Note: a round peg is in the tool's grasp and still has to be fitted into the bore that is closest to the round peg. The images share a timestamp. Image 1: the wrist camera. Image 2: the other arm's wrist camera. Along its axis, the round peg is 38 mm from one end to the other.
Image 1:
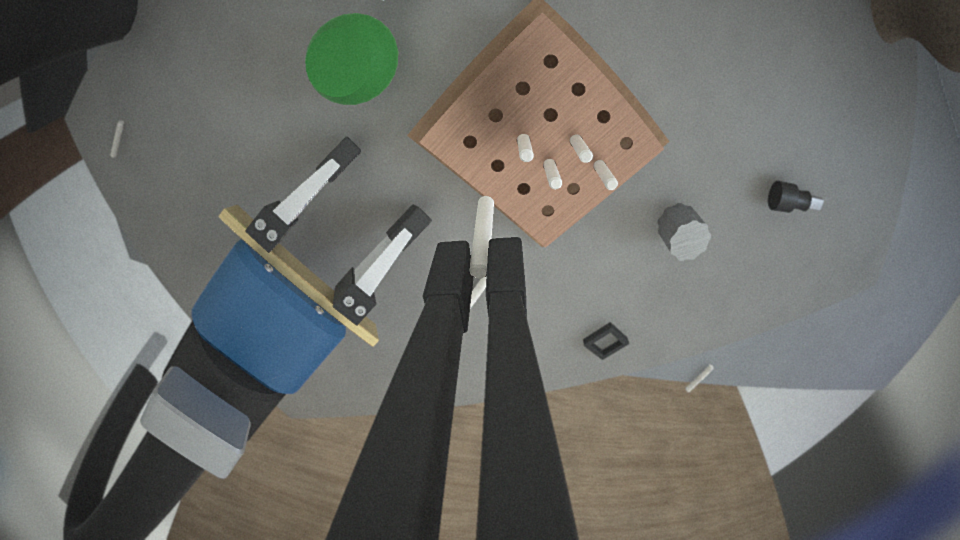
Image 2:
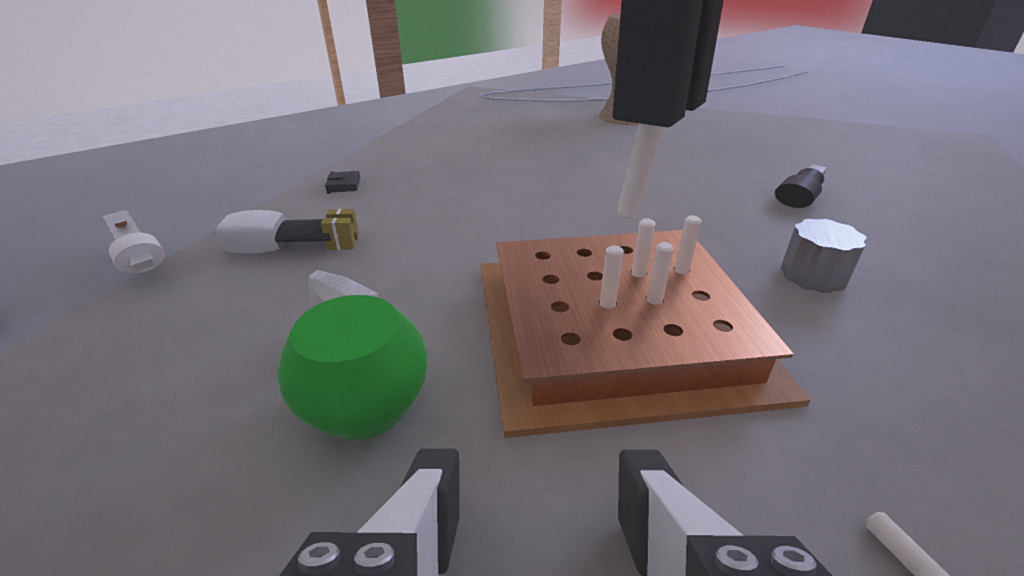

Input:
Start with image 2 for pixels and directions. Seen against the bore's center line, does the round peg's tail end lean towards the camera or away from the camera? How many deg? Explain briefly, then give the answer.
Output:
If it were straight, the round peg would be seen about 64° from end-on
It's seen about 60° from end-on
Its tail end leans 64 - 60 = 4° towards the camera, so its tip points away from the camera
Answer: Towards, 4 deg
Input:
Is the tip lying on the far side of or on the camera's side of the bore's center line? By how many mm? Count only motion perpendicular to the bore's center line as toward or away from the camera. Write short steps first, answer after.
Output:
Image 2: tip at (627, 214), bore at (622, 334)
Image 1: tip at (486, 201), bore at (497, 165)
Let g be the gap along the axis, d the offset away from image 2's camera, and s the offset to the right in image 2
s ≈ -4.0 mm
In image 2 it looks 33.6 mm out along the axis: 0.77 g + 0.63 d + 0.01 s = 33.6
In image 1 it looks -3.8 mm across the axis (right is positive): 0.89 d + 0.45 s = -3.8
Solving: g = 45.5 mm, d = -2.2 mm
Answer: Camera's side, 2.2 mm
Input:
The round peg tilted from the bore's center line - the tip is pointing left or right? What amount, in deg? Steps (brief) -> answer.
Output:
Tip at (627, 214)
20 mm back along its center line: (644, 147)
If it were straight, that would be at (636, 144)
The difference has a component of 8.4 px right
At about 3.97 px/mm, that's 8.4 / 3.97 = 2.1 mm
Its tail end leans asin(2.1 / 20) = 6° that way, so its tip points left
Answer: Left, 6 deg
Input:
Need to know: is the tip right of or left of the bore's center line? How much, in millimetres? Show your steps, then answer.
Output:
Tip at (627, 214), bore at (622, 334)
Gap along the axis ≈ 45.3 mm
Pushed straight in, it lands at (609, 336)
Its miss has a component of 12.3 px left
Scale that way ≈ 3.06 px/mm
Offset = 12.3 / 3.06 = 4.0 mm
Answer: Left, 4.0 mm
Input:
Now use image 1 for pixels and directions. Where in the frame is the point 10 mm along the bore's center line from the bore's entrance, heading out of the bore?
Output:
(497, 173)
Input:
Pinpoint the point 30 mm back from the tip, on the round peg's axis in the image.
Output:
(480, 255)
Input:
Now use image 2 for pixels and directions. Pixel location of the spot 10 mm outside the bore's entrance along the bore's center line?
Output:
(626, 310)
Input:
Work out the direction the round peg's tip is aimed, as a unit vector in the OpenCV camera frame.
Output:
[-0.08, 0.76, 0.65]
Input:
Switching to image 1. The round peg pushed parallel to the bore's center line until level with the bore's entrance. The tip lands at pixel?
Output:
(490, 160)
